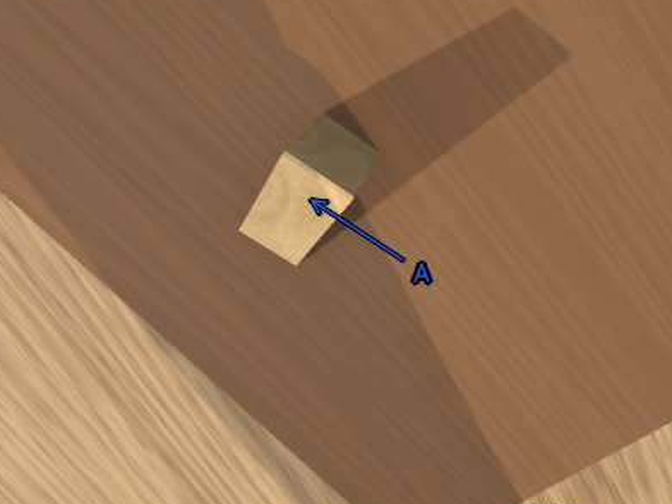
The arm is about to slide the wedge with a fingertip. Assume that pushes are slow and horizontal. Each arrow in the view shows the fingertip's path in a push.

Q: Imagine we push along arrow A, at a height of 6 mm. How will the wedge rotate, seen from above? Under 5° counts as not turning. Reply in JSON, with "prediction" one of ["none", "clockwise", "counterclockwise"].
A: {"prediction": "clockwise"}
